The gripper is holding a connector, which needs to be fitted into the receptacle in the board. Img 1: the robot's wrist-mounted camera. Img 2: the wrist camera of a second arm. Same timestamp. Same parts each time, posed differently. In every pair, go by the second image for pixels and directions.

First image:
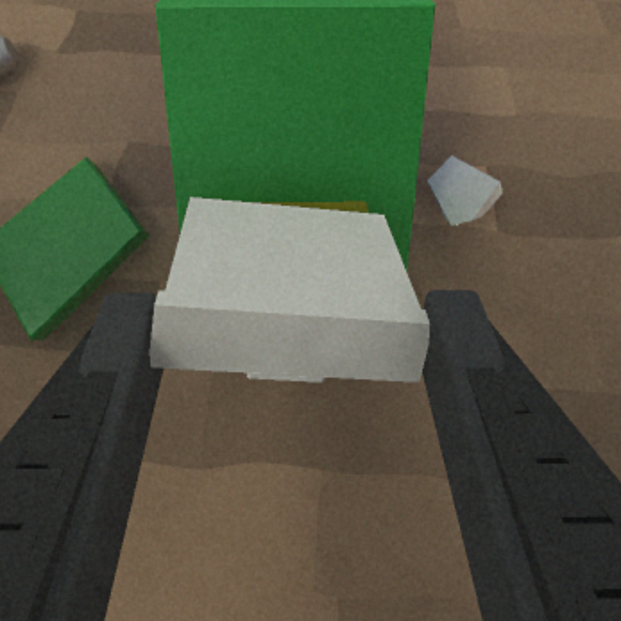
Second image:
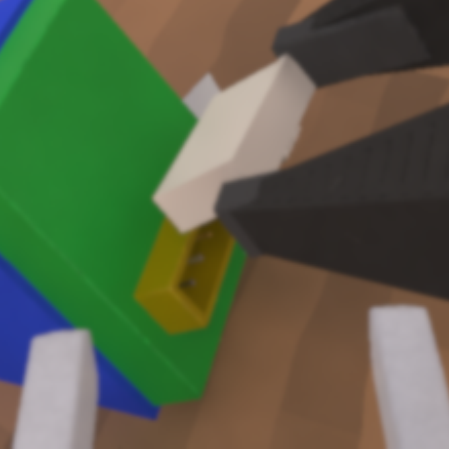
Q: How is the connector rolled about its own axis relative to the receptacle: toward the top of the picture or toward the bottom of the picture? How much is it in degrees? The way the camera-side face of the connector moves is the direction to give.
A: up, 9°

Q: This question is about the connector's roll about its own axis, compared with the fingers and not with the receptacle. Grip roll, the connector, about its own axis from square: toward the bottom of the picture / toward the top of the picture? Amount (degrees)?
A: up, 9°

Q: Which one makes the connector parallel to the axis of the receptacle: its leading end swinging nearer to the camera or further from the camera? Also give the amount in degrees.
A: nearer, 2°

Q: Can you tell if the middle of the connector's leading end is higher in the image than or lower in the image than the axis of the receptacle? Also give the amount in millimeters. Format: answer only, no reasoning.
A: higher, 14.3 mm

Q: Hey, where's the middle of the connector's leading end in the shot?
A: [198, 160]

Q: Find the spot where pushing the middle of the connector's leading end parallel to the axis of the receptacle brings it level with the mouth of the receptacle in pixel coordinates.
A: [164, 171]

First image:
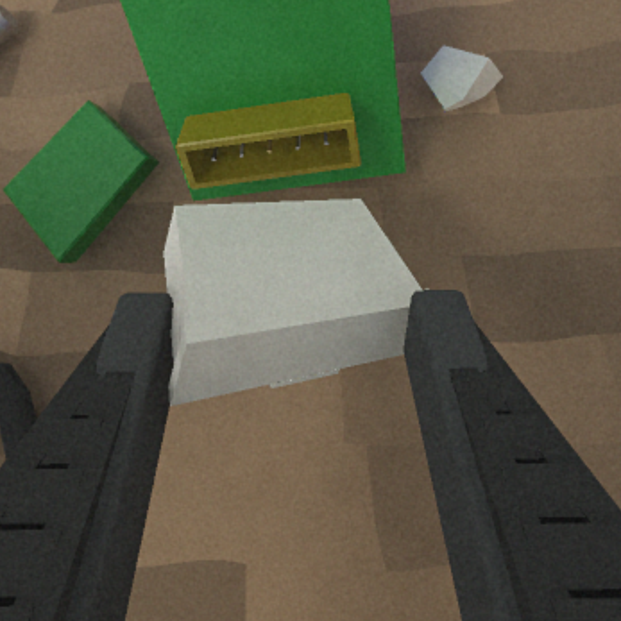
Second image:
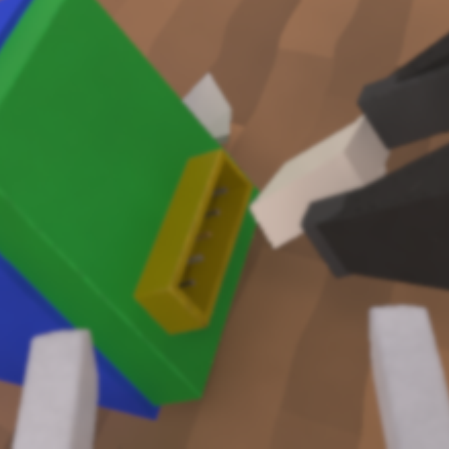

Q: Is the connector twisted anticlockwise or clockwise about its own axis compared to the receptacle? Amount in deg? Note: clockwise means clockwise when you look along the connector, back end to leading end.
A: clockwise, 27°

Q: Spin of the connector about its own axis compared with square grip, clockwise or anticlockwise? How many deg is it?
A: clockwise, 16°

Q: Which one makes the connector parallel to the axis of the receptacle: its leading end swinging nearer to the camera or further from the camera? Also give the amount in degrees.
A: further, 15°

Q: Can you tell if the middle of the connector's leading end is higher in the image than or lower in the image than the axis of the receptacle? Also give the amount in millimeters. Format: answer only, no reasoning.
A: higher, 2.4 mm

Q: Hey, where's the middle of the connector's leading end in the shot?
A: [279, 203]

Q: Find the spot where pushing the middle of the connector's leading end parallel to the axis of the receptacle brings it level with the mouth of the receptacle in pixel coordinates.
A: [211, 221]
